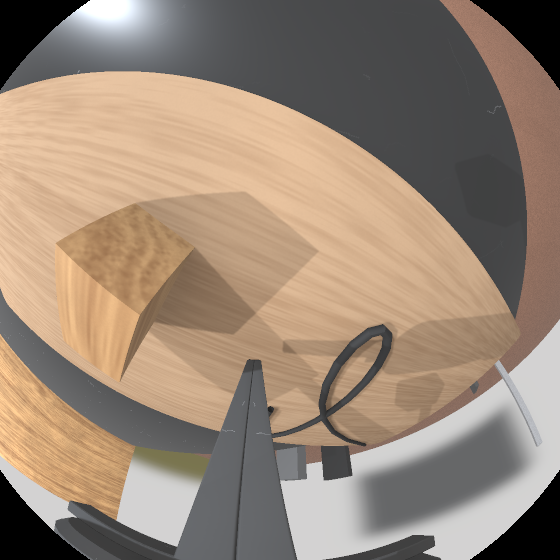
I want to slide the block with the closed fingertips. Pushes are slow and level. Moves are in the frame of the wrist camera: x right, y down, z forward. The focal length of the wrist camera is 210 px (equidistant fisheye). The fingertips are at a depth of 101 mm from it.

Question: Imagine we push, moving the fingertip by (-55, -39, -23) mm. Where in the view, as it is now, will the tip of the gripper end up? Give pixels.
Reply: (128, 289)

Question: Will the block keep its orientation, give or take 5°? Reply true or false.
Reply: true

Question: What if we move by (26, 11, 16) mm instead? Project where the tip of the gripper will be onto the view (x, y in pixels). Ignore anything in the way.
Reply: (301, 371)
